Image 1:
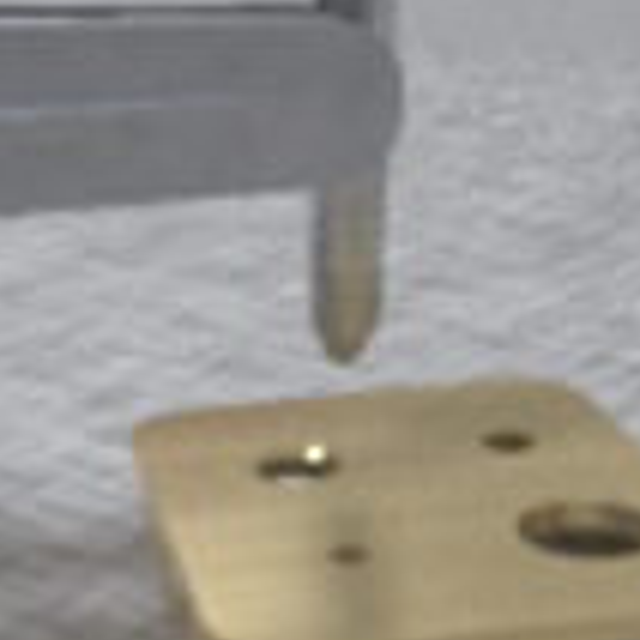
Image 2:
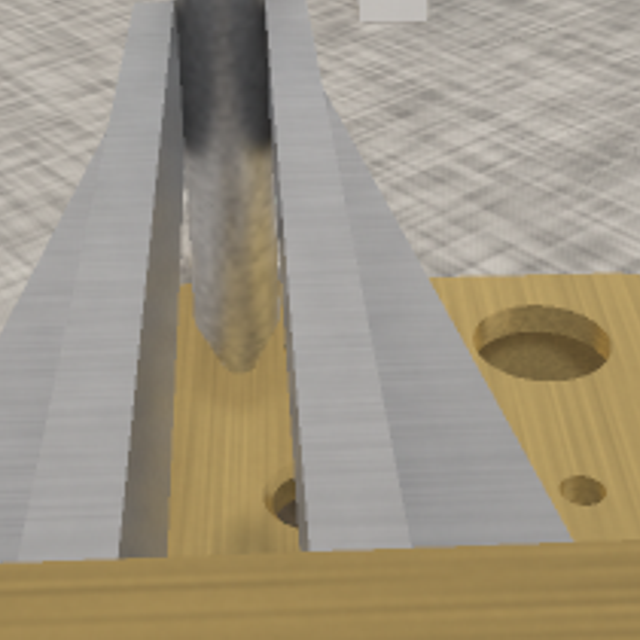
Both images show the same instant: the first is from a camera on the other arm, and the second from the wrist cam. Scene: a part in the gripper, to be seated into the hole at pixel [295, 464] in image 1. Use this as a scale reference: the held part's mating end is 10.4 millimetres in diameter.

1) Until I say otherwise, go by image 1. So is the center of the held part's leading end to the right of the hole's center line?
Yes
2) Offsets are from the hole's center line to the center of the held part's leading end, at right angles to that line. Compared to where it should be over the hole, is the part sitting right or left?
right
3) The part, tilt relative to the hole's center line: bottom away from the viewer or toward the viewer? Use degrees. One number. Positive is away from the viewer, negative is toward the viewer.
-0.7
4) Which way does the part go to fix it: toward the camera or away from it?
Toward the camera, 10.6 mm.
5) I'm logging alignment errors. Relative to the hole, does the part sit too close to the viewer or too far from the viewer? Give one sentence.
It sits too far from the viewer.
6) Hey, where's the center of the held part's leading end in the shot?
(342,360)
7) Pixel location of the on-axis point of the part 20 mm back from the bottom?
(347,220)
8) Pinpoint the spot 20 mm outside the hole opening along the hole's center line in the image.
(292,327)
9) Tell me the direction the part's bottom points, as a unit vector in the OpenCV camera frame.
[0.01, 0.90, 0.43]
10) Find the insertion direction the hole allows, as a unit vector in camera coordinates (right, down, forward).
[0.05, 0.90, 0.44]
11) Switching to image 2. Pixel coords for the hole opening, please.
(317,494)
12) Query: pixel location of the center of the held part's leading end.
(239,364)
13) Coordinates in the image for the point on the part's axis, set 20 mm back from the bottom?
(231,211)
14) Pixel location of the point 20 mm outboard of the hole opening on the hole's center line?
(311,341)
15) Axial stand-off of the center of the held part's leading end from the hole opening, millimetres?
11.5 mm
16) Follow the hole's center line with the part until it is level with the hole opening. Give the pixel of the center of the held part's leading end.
(244,448)
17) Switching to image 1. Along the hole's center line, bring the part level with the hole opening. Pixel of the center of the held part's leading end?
(342,436)
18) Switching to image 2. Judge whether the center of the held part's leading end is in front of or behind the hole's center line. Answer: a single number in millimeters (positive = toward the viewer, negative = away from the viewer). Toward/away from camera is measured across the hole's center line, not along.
-9.2
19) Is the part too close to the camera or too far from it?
Too far
